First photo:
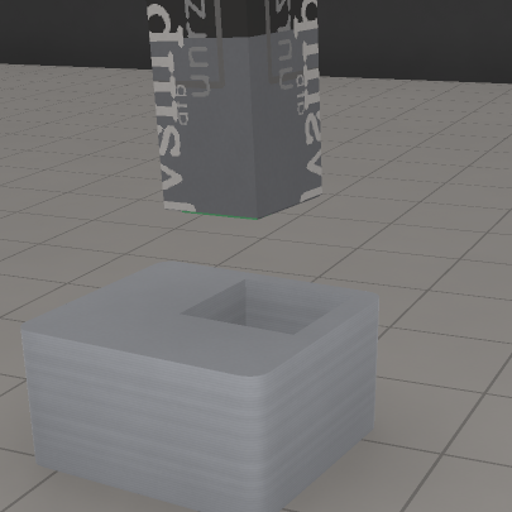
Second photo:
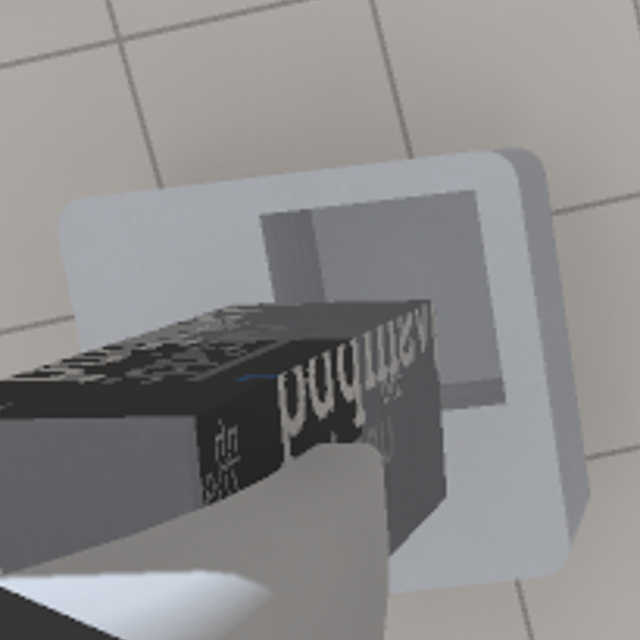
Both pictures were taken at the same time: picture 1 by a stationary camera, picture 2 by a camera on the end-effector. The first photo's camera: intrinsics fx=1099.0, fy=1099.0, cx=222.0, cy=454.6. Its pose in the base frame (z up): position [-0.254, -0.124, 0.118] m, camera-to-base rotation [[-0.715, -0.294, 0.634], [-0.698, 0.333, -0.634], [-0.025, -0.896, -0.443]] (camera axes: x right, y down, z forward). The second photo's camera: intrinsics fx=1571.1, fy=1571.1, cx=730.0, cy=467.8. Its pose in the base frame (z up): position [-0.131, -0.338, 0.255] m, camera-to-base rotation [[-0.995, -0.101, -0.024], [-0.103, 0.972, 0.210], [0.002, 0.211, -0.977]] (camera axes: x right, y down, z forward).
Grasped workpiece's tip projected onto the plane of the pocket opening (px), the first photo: (245, 314)
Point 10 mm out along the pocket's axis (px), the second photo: (368, 318)
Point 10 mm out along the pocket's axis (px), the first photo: (267, 263)
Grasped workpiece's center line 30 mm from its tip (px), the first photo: (235, 60)
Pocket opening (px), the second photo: (384, 310)
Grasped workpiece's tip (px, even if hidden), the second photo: (343, 400)
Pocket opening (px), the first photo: (267, 304)
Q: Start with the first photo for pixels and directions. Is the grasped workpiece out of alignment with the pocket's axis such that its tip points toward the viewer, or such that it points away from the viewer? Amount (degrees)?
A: Toward, 1 deg
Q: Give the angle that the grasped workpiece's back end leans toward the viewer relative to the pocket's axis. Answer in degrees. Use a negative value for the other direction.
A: -1
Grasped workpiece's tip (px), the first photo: (244, 203)
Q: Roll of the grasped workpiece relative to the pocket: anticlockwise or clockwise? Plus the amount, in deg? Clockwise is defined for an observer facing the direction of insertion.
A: Clockwise, 5 deg
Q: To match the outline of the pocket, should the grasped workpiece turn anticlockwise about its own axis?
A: Yes
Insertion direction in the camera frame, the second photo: [0.00, -0.21, 0.98]
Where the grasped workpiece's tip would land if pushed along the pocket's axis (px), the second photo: (386, 369)
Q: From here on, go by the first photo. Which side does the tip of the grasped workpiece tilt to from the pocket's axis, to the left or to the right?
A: Right
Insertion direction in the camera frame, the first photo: [0.02, 0.90, 0.44]
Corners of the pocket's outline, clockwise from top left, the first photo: (179, 313), (245, 279), (353, 296), (293, 334)
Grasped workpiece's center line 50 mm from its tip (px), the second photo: (192, 492)
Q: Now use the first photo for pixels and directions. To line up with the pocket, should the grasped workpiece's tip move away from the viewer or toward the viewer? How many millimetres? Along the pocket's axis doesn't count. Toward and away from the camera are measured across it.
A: Away, 6.7 mm
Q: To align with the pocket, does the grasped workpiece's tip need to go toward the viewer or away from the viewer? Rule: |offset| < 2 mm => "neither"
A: Away
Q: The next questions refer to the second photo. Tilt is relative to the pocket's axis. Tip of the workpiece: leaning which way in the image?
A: Right
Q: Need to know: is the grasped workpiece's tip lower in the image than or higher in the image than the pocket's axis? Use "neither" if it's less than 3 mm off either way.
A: Lower
